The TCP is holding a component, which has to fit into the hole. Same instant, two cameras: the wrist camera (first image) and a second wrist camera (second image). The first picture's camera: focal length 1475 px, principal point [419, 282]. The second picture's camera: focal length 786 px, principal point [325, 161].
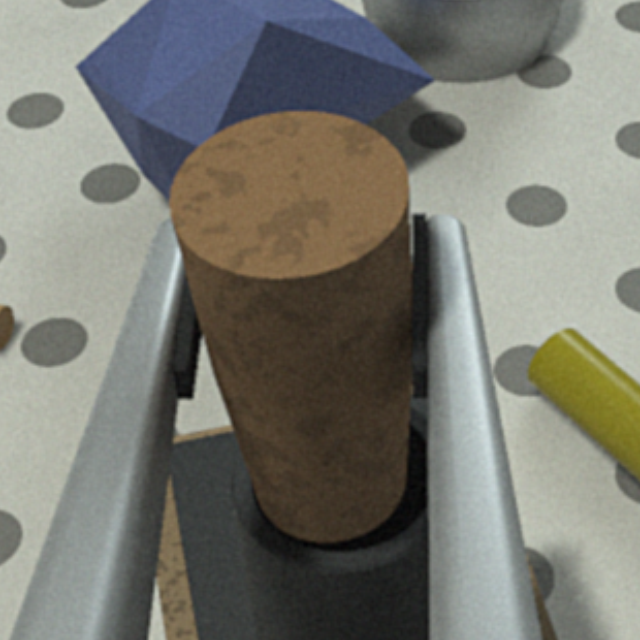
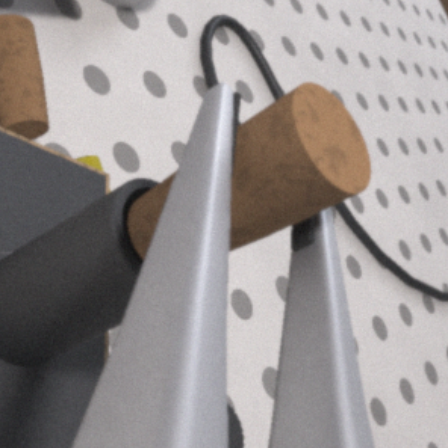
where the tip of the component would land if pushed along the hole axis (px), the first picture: [331, 486]
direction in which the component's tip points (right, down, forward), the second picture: [-0.77, 0.42, 0.48]
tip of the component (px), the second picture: [161, 234]
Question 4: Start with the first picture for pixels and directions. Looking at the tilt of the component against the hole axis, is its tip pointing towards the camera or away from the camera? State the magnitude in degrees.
1 degree away
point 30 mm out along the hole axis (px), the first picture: [326, 273]
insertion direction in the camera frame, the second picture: [-0.79, 0.43, 0.45]
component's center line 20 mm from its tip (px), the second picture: [239, 190]
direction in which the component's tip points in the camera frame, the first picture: [0.04, 0.68, 0.74]
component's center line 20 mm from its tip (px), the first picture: [312, 353]
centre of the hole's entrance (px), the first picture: [343, 474]
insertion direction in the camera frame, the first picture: [0.01, 0.69, 0.72]
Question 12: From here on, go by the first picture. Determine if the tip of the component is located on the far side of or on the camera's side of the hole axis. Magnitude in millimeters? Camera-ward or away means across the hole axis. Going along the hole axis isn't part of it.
1.4 mm to the camera's side
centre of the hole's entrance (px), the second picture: [162, 233]
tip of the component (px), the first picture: [330, 477]
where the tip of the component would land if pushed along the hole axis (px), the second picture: [156, 237]
